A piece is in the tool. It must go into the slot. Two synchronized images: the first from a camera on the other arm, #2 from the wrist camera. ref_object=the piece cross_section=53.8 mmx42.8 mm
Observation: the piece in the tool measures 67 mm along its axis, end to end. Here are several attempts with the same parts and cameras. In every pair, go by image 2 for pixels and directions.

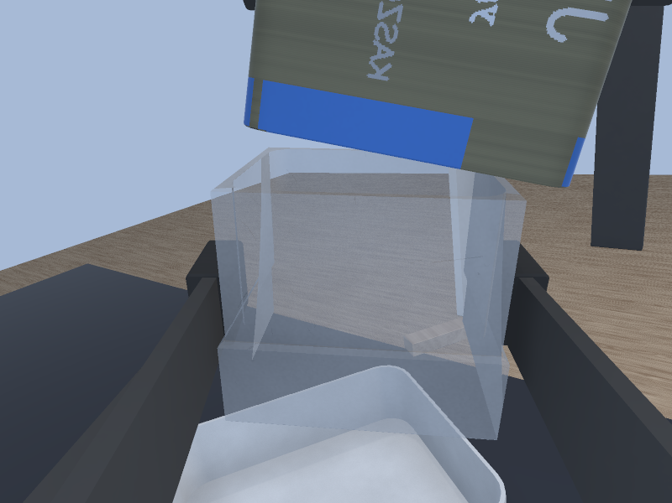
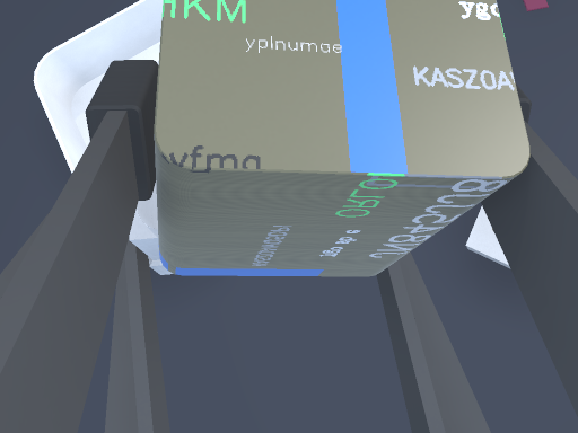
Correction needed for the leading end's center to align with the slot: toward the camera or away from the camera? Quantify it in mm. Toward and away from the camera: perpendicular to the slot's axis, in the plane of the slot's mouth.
16.5 mm away

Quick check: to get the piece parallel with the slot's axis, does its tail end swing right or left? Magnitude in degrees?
9° left

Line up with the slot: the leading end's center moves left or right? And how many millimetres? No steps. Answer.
7.2 mm left

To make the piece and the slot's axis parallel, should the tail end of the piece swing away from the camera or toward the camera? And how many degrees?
4° toward

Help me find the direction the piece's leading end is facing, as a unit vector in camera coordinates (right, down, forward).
[-0.15, 0.46, 0.87]

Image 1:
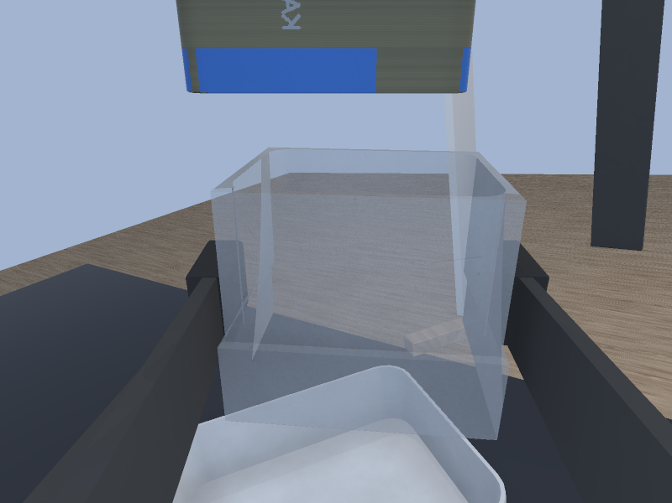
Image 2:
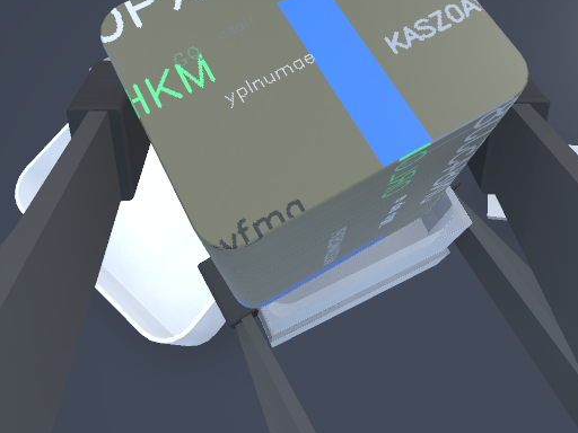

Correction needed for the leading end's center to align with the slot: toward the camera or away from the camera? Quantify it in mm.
4.9 mm away

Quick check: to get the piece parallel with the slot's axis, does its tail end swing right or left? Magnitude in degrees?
0°

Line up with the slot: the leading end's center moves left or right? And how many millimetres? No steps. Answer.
7.7 mm right

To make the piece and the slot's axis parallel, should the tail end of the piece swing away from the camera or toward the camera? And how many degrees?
0°

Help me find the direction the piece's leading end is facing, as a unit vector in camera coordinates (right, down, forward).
[0.02, 0.43, 0.90]

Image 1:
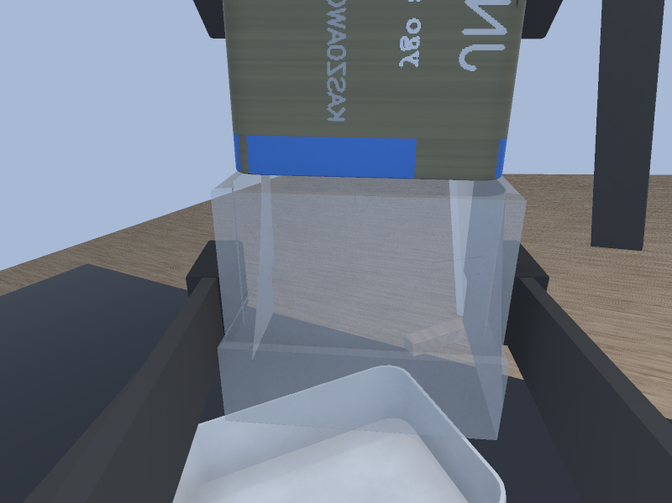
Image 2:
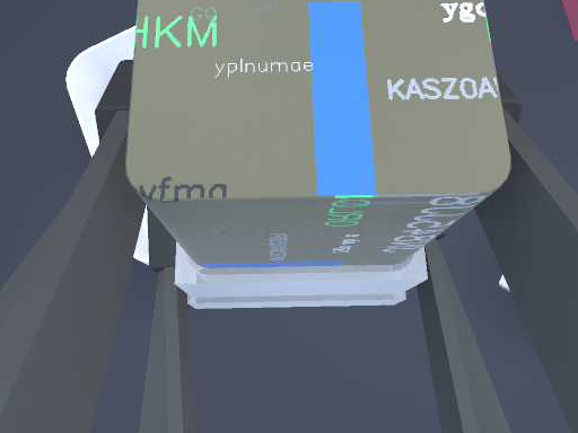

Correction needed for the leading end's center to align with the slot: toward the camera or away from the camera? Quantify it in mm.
0.0 mm

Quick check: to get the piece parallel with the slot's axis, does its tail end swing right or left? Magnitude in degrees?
0°

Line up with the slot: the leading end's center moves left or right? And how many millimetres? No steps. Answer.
0.0 mm

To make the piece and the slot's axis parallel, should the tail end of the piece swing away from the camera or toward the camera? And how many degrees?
0°

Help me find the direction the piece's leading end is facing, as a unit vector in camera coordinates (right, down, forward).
[0.00, 0.39, 0.92]

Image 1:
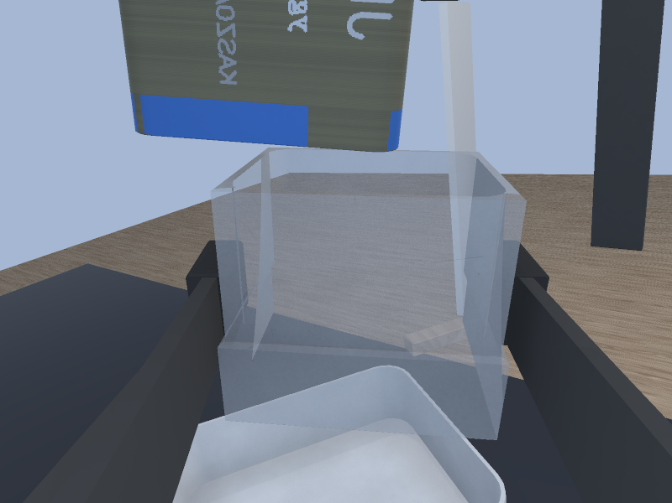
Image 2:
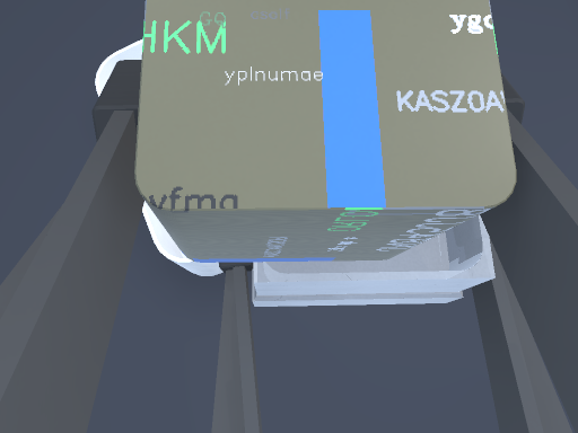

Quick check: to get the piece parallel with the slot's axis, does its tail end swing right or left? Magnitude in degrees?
4° left

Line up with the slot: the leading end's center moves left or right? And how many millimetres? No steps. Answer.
19.6 mm right

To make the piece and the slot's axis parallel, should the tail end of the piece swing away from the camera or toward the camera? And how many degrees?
1° away

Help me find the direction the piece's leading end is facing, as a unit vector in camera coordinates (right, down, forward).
[-0.05, 0.36, 0.93]

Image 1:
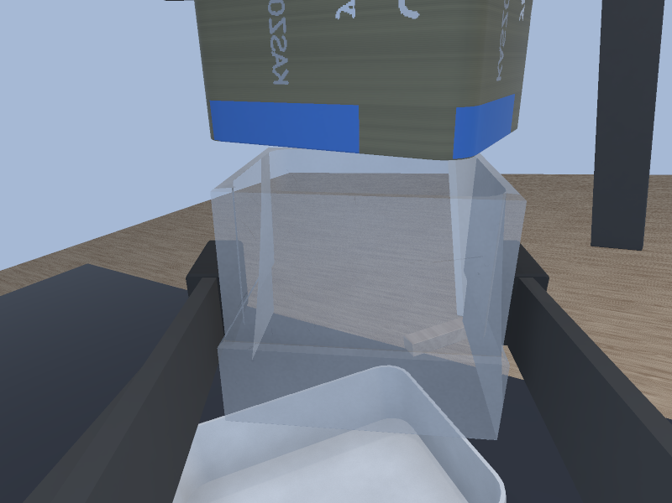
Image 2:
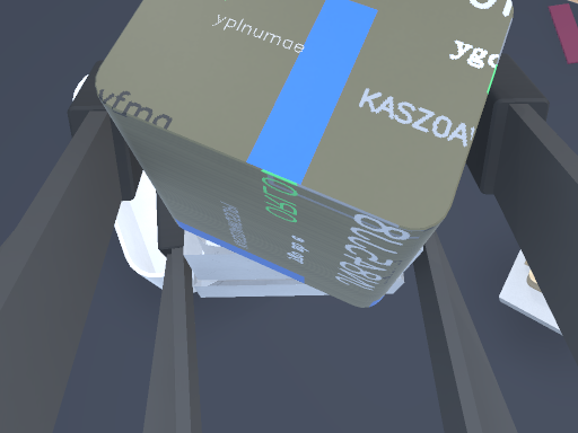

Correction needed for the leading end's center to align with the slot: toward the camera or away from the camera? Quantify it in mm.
10.2 mm away

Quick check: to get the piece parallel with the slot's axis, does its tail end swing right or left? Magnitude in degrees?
1° right

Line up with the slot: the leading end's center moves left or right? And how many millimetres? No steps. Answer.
1.3 mm left

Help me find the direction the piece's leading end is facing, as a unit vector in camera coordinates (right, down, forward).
[0.03, 0.45, 0.89]
